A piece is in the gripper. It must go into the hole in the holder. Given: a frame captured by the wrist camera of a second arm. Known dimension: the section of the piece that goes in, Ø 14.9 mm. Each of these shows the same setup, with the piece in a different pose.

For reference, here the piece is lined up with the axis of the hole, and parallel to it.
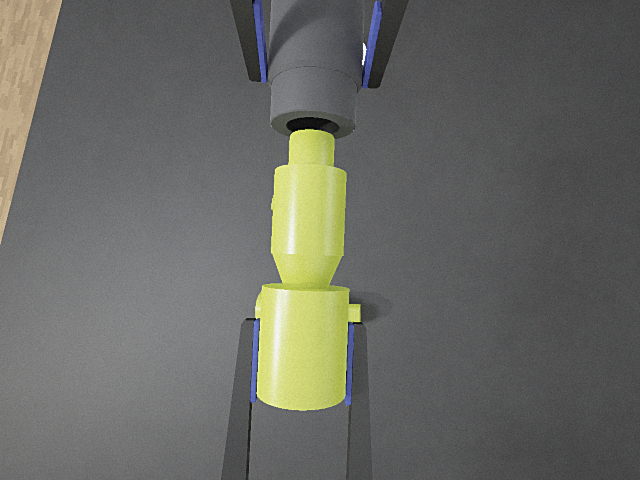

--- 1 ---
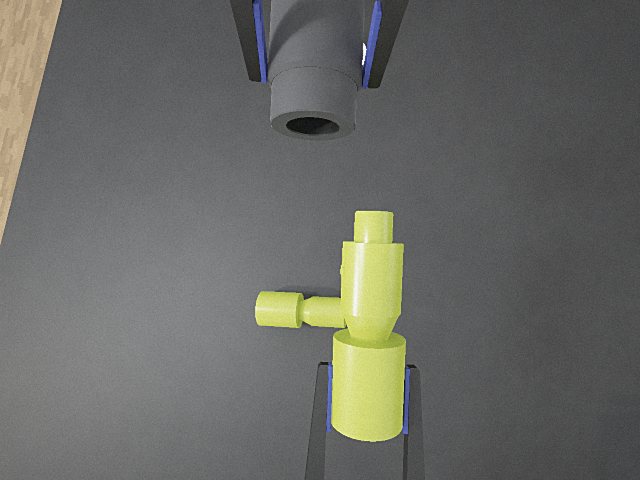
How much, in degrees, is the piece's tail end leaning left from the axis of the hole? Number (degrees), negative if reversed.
-0.1

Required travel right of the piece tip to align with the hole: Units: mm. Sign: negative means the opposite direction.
-23.3

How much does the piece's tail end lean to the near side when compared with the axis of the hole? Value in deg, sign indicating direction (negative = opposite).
-4.0

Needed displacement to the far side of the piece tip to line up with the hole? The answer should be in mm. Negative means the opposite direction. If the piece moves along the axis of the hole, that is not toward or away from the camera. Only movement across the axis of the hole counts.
-24.9

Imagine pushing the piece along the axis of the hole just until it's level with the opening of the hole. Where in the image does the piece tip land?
(376, 150)

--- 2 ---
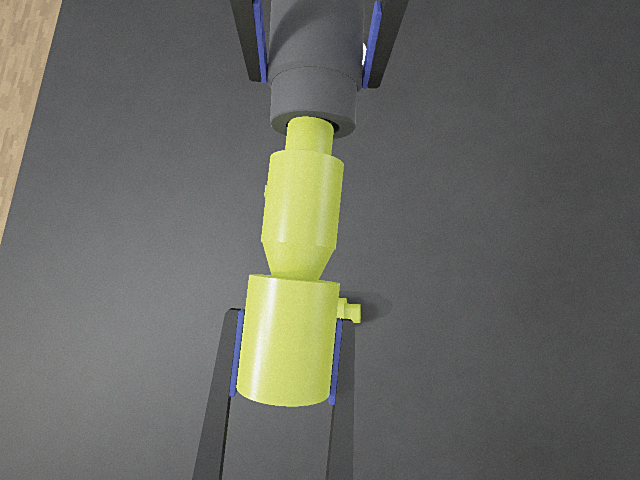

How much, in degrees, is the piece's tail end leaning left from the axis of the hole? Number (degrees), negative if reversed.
+3.4

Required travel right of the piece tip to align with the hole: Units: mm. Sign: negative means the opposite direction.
+0.6

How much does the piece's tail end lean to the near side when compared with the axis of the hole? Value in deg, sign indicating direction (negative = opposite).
+1.7

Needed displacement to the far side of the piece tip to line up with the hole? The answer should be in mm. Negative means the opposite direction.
+3.0

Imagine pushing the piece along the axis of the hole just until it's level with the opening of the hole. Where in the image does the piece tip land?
(311, 124)

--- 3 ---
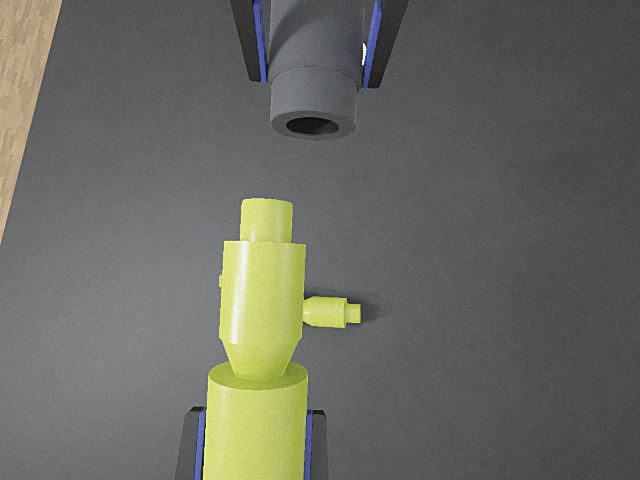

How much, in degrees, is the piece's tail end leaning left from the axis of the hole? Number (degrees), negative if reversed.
0.0

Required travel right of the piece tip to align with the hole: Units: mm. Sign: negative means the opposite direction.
+13.0

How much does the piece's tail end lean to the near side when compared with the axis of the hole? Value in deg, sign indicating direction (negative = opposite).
-0.4

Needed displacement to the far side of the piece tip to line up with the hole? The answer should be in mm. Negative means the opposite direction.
+11.1

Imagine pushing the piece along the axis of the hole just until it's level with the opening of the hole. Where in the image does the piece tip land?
(272, 111)

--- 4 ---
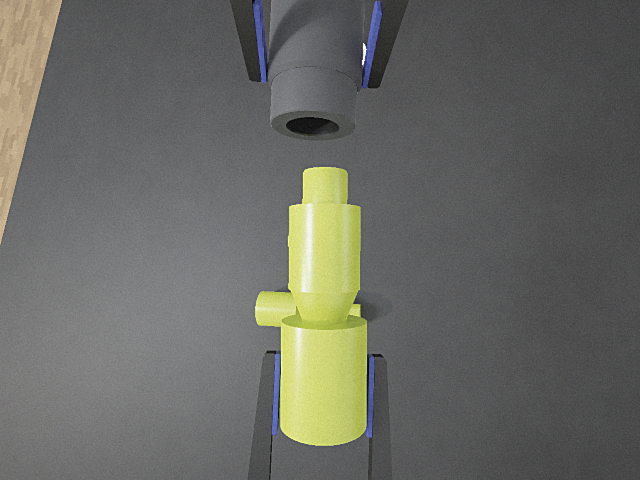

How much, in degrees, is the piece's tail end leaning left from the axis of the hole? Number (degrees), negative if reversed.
-2.0

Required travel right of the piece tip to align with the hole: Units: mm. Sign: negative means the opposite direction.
-4.8

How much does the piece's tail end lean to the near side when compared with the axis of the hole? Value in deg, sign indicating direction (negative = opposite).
-1.4

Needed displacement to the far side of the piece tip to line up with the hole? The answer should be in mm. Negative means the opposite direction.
-1.6

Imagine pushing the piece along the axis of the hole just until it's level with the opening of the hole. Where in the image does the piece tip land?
(326, 129)

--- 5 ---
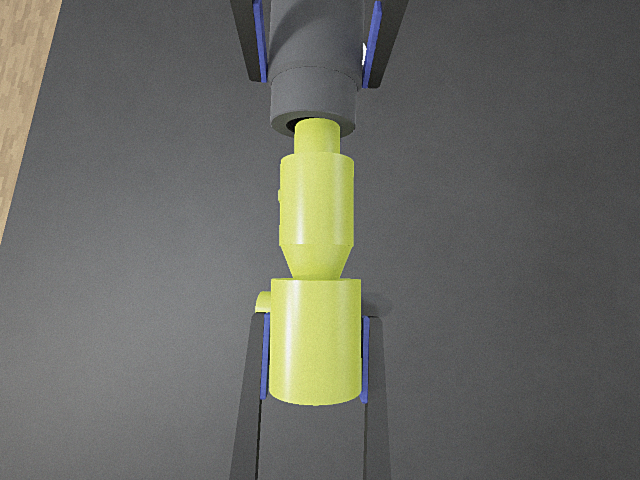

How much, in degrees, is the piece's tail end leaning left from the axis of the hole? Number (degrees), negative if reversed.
-1.9

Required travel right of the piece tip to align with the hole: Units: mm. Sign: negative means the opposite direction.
-1.6

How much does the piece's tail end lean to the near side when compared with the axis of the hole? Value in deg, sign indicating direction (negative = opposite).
+1.8

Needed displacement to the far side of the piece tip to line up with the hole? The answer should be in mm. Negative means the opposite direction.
+1.9

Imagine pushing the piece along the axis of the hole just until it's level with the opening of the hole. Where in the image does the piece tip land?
(317, 125)

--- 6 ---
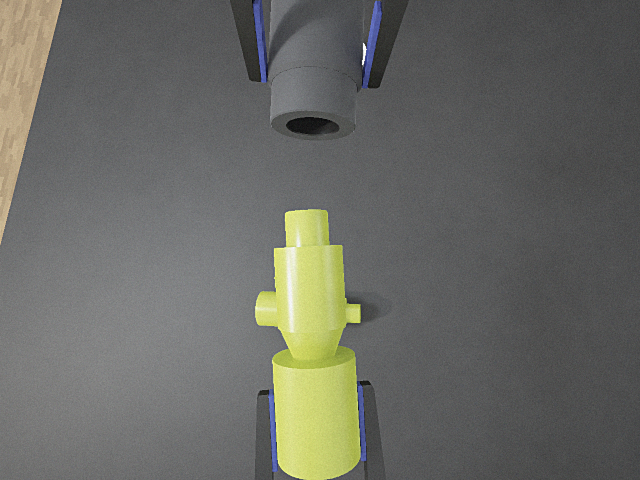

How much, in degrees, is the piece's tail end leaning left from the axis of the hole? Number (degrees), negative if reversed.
-5.5

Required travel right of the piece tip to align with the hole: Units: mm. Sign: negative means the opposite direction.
+1.0

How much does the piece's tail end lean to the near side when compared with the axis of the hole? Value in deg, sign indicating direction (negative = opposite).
-1.0

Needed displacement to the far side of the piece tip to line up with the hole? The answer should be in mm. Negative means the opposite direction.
-6.9

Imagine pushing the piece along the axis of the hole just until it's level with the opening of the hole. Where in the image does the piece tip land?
(309, 134)

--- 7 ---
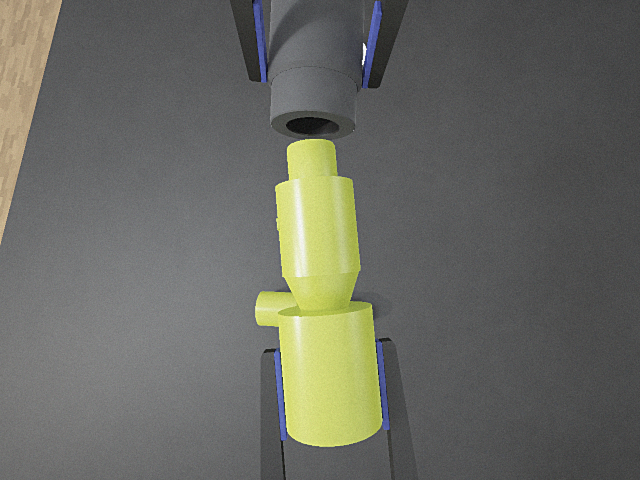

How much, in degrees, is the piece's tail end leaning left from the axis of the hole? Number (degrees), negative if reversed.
-7.3

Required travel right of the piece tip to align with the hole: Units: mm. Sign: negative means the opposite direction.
+0.4

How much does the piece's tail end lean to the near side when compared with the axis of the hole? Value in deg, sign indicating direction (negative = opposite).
+0.4

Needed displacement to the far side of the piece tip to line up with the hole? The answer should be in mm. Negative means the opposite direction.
+8.5

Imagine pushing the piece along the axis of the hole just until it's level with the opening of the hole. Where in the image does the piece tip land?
(312, 117)
